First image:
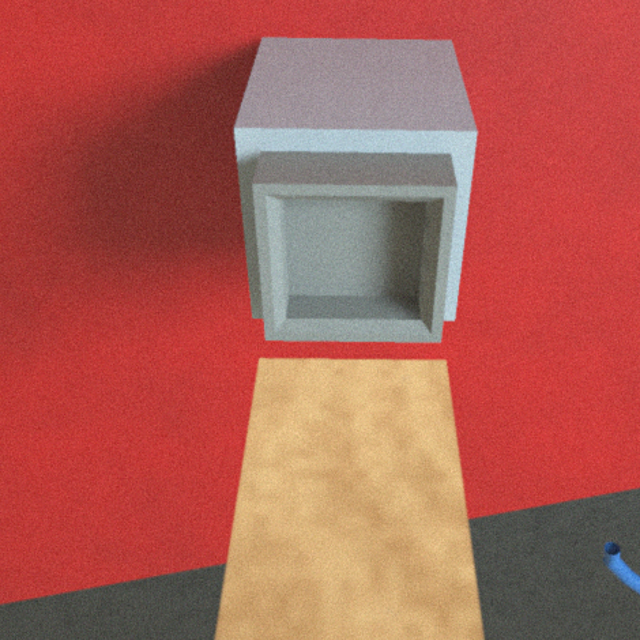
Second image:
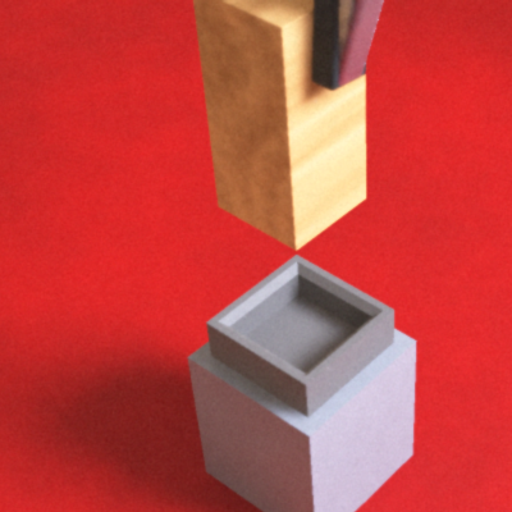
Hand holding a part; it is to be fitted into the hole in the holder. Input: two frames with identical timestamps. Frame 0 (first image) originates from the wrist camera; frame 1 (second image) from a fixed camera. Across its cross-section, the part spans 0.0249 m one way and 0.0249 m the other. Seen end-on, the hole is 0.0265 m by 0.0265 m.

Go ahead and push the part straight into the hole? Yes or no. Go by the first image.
Yes. It's lined up and straight, so guide it straight in.
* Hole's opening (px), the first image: (354, 269)
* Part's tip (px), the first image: (352, 423)
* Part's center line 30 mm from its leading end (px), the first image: (349, 619)
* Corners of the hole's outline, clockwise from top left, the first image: (277, 205), (431, 207), (421, 326), (285, 324)
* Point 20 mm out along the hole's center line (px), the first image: (353, 340)
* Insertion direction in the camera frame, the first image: [0.00, -0.62, 0.79]
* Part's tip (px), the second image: (292, 202)
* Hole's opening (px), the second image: (301, 316)
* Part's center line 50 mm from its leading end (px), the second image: (280, 16)
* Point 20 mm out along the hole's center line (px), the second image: (297, 258)
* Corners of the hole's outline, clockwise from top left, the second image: (228, 321), (297, 268), (372, 311), (304, 368)
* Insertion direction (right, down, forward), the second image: [-0.03, 0.72, 0.69]
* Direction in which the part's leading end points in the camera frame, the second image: [-0.03, 0.72, 0.69]
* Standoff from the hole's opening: 38.1 mm
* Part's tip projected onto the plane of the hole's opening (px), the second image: (300, 316)
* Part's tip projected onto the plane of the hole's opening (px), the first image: (354, 271)

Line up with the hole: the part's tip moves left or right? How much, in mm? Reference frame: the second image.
Right, 0.2 mm
